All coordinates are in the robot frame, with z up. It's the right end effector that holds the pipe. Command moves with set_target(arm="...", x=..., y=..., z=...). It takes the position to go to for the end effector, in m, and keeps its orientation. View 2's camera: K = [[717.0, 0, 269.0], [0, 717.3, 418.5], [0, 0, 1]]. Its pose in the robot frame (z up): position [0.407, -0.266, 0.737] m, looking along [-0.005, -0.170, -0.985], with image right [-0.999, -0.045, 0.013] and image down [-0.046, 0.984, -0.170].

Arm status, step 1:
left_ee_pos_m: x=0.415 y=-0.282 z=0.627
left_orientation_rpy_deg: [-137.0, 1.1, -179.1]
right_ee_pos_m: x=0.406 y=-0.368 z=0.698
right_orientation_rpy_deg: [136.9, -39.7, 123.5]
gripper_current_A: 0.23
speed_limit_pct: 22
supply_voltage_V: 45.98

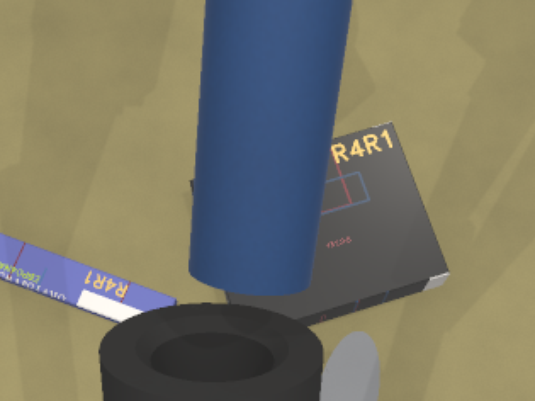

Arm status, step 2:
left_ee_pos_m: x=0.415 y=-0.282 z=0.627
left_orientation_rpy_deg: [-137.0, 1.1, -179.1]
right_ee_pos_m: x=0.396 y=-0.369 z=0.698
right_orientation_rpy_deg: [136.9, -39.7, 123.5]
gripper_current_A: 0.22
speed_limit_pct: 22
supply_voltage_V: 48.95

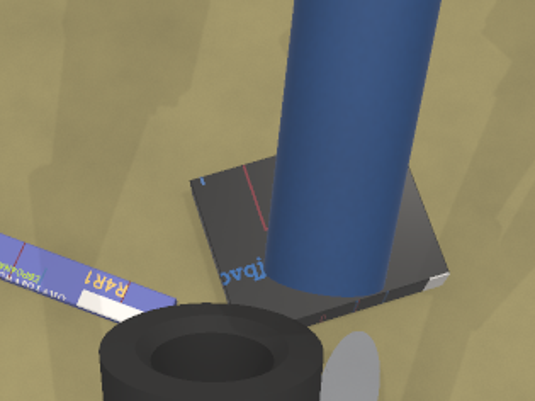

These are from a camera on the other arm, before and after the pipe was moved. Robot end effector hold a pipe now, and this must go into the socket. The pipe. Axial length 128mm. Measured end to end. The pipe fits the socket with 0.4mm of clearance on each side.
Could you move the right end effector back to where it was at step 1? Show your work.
Now at x=0.396 y=-0.369 z=0.698
Move by x=0.010 y=0.001 z=0.000
x: 0.396 + 0.010 = 0.406
y: -0.369 + 0.001 = -0.368
z: 0.698 + 0.000 = 0.698
Final answer: set_target(arm="right", x=0.406, y=-0.368, z=0.698)
